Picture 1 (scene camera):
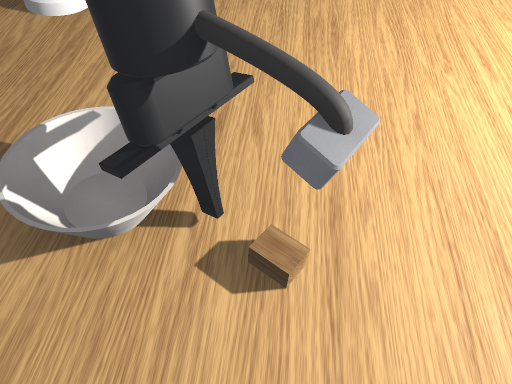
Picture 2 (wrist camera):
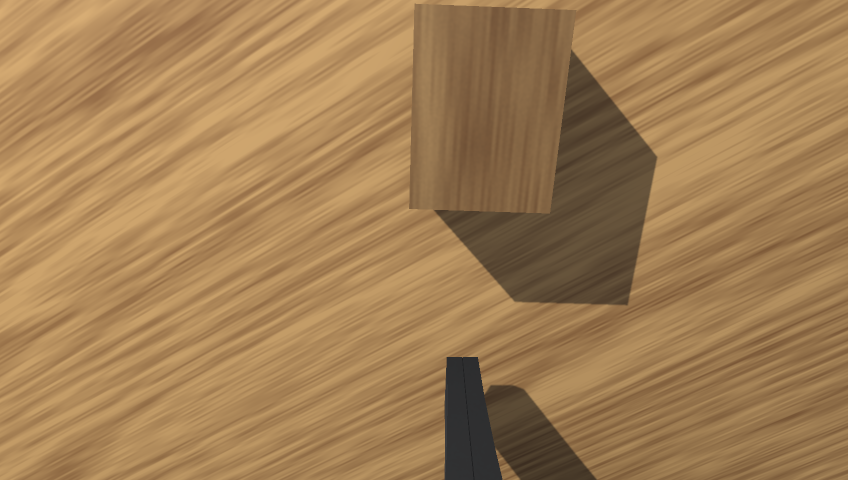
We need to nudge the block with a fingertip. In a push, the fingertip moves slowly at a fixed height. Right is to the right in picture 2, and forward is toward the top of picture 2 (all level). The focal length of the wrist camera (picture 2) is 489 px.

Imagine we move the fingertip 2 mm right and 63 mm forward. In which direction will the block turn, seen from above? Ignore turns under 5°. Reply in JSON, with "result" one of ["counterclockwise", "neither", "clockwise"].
{"result": "neither"}
